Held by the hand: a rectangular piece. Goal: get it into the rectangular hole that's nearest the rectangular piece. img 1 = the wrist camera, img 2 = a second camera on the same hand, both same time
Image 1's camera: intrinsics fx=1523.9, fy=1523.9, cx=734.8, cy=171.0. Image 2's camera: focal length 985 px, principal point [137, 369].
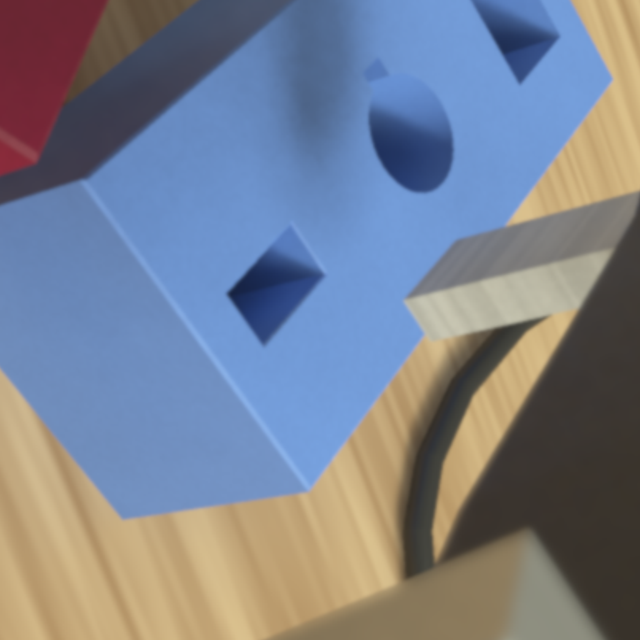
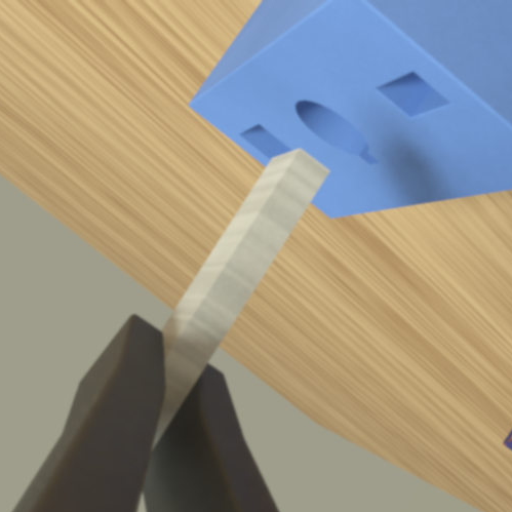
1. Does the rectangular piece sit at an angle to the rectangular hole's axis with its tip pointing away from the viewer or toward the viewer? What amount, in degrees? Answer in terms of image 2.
1° away

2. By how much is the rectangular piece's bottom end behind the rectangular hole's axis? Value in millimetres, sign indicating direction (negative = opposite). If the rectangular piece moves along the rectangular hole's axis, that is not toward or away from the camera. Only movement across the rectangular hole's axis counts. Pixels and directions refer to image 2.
1.6

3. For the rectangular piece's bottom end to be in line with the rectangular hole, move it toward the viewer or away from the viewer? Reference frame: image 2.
Toward

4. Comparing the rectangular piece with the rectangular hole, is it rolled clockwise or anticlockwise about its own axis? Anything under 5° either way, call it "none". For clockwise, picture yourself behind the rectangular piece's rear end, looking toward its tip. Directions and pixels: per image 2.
none

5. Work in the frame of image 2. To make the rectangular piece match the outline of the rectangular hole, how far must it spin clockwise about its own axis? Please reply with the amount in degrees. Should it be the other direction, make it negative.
-2

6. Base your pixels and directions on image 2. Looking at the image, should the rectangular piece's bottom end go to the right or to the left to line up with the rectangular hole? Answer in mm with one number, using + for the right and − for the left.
9.2

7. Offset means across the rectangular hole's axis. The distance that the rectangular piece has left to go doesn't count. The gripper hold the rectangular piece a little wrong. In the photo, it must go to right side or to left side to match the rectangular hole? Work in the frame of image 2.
Right side

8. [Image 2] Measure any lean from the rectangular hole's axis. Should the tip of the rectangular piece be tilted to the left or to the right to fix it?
The tip should be tilted to the right.

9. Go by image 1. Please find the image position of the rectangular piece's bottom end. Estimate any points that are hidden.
[443, 289]

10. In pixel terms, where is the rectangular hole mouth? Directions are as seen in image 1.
[278, 282]

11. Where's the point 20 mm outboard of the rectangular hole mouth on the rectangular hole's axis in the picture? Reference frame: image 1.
[392, 254]

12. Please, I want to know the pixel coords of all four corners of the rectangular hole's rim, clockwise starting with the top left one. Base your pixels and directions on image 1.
[292, 223], [325, 273], [264, 344], [227, 293]

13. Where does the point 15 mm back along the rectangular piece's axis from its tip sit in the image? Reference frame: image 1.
[532, 267]

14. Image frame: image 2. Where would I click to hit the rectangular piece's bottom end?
[300, 164]

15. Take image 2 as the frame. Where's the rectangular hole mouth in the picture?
[411, 96]

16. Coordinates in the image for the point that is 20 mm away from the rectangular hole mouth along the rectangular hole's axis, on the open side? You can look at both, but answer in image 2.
[346, 189]

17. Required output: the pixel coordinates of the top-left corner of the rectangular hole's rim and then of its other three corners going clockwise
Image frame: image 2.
[375, 89], [413, 72], [451, 104], [409, 118]

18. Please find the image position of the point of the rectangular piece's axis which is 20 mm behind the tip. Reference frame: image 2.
[239, 259]

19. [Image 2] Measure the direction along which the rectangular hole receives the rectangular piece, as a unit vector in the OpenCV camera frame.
[0.58, -0.82, 0.03]

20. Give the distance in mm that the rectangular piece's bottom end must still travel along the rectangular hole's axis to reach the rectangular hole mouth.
20.4 mm

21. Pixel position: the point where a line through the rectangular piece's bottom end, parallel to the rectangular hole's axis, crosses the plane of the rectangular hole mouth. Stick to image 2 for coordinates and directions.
[366, 70]

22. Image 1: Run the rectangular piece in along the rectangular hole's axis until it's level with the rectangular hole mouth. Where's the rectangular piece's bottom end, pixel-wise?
[327, 315]

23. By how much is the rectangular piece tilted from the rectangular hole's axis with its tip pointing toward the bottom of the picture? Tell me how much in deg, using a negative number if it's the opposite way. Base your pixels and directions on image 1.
1

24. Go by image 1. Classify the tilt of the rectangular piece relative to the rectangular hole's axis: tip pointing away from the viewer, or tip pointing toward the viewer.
Away

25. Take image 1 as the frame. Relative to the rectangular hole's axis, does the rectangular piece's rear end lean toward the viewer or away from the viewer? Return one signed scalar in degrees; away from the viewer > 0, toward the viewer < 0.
-3
